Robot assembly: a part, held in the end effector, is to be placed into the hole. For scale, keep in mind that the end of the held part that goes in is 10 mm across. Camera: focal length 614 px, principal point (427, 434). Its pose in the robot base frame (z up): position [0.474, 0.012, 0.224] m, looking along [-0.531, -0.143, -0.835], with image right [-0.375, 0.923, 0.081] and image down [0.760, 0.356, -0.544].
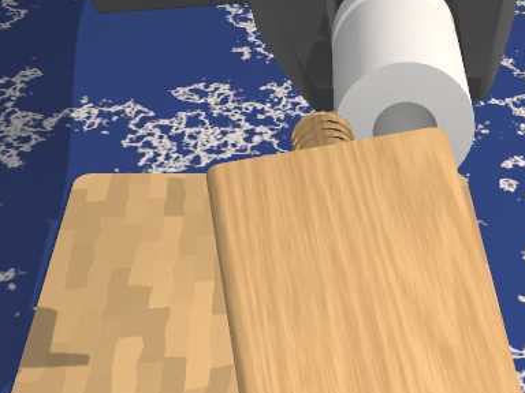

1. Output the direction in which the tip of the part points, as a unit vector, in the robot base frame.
[-0.80, -0.58, 0.17]

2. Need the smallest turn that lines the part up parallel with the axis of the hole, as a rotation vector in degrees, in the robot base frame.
[3, -6, -8]

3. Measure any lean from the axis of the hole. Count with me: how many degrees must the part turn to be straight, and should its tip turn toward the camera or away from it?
7 degrees, away from the camera.

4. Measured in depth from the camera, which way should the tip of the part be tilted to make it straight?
Away from the camera

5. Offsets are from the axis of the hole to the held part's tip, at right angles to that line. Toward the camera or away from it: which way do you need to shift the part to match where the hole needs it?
Away

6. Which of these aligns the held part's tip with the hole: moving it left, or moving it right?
right

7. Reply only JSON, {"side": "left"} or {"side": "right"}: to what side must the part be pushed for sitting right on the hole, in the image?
{"side": "right"}

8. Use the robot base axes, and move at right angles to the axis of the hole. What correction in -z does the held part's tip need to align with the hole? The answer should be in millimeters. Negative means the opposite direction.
0.0

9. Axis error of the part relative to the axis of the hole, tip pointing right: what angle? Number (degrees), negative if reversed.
-8

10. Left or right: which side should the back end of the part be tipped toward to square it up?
Left

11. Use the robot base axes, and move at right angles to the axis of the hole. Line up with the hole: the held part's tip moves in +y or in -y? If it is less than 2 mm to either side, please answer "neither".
+y
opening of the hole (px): (405, 133)
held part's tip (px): (322, 137)
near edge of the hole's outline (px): (405, 101)
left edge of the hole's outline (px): (372, 134)
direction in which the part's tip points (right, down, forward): [-0.22, -0.90, 0.37]
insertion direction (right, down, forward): [-0.10, -0.87, 0.49]
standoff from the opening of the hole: 1.3 mm
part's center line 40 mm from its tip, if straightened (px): (325, 337)
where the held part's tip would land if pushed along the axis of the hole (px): (322, 131)
